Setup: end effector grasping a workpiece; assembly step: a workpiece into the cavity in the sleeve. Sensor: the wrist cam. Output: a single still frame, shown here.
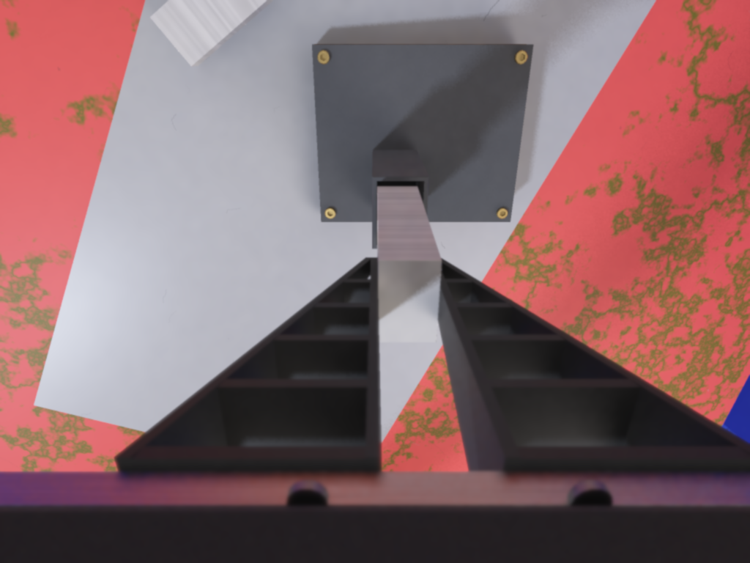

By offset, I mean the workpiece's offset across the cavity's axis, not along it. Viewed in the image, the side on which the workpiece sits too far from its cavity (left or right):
Left
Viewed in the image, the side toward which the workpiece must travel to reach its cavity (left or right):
Right
